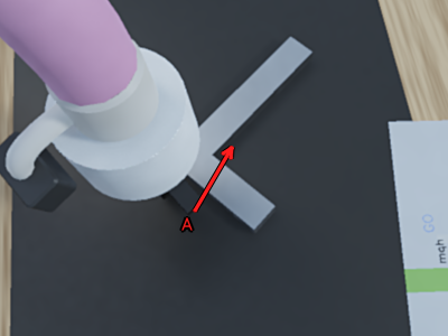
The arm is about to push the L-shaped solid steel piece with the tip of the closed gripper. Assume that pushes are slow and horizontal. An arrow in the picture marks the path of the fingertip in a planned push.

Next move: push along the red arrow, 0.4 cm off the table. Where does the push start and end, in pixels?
From (195, 210) to (231, 147)

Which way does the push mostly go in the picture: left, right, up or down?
up

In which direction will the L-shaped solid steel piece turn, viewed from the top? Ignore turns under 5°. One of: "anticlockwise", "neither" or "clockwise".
neither
